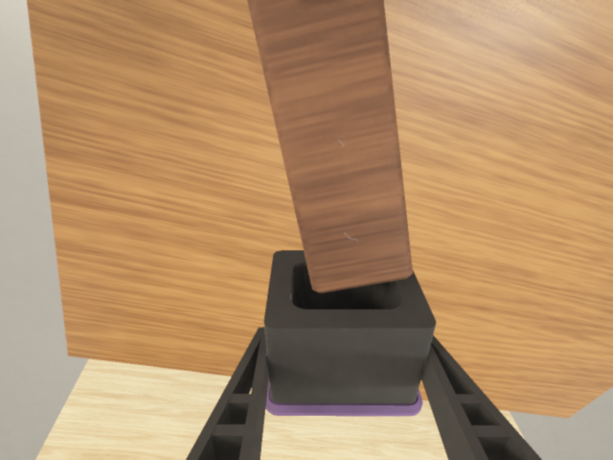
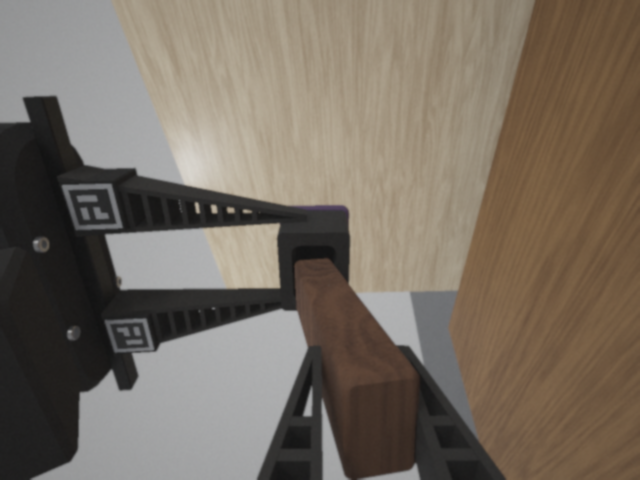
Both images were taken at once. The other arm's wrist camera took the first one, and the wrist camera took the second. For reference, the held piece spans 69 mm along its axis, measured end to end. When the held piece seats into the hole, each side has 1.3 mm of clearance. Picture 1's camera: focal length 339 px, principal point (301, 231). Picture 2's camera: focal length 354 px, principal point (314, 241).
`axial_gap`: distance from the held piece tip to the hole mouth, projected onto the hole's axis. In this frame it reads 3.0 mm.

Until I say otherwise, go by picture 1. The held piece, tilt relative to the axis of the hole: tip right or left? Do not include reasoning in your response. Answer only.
right
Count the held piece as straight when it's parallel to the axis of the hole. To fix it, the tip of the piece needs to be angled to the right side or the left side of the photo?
It needs to be angled to the left side.
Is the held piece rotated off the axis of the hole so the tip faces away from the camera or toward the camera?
toward
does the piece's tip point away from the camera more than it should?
no
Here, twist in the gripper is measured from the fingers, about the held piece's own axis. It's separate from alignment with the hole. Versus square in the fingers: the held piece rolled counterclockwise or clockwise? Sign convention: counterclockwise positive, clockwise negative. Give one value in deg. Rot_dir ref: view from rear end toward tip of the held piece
1
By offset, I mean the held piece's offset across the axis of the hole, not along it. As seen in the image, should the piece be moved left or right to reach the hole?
Left
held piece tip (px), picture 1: (359, 272)
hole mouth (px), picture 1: (343, 283)
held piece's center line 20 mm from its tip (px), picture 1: (343, 177)
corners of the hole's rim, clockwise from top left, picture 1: (292, 261), (388, 261), (406, 309), (290, 309)
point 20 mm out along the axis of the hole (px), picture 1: (350, 195)
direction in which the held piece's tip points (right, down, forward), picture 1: [0.21, 0.92, 0.34]
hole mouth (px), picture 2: (314, 273)
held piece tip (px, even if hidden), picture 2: (313, 285)
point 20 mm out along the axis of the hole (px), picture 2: (313, 306)
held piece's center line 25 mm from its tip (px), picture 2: (328, 315)
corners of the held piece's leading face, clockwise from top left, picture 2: (296, 262), (328, 260), (329, 307), (299, 310)
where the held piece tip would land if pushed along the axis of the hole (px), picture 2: (313, 281)
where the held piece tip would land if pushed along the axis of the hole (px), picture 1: (358, 283)
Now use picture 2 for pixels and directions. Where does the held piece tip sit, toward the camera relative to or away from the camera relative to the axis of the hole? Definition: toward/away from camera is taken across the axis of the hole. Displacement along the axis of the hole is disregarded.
away
